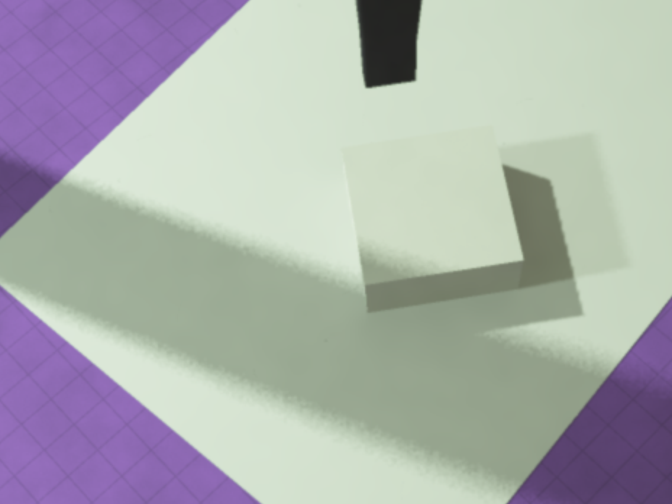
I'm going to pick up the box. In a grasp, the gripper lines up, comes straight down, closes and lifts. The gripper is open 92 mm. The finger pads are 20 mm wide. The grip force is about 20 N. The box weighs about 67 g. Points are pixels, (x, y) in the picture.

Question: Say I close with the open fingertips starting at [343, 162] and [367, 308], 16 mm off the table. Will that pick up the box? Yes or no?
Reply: Yes
